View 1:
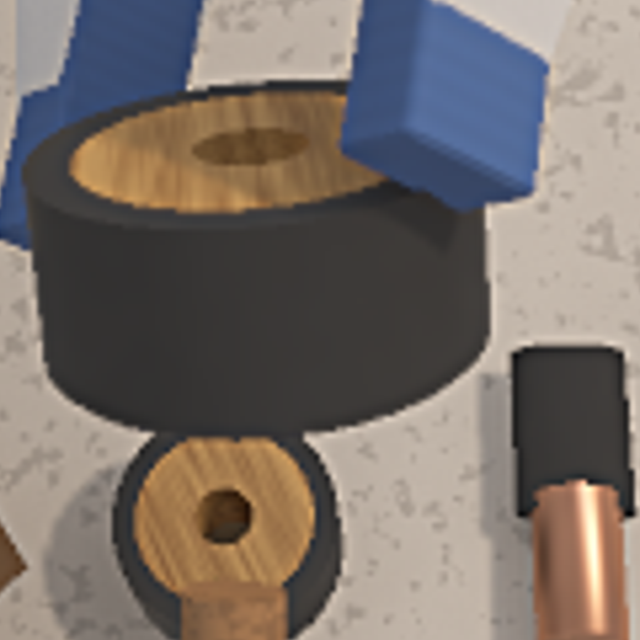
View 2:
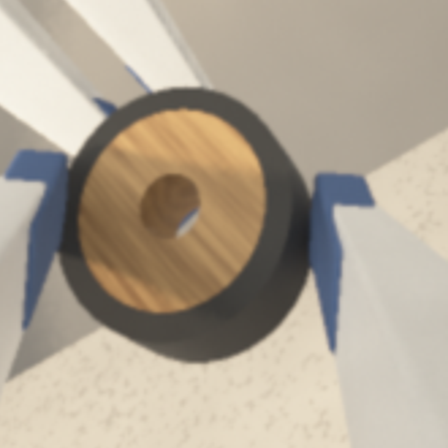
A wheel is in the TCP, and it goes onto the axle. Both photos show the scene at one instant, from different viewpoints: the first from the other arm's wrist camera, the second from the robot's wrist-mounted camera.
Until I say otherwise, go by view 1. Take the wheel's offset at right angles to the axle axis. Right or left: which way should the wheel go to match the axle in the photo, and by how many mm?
Left, 2.3 mm
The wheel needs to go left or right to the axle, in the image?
Left
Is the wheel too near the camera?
No
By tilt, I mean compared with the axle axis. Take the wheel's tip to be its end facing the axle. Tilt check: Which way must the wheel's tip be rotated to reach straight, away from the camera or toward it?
The tip must be rotated 18° toward the camera.
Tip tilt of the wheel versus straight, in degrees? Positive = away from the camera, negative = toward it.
+18°
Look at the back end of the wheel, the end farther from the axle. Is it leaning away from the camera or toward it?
Toward it
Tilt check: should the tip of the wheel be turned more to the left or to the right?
left
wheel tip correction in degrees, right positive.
-6
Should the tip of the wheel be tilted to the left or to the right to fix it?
The tip should be tilted to the left.
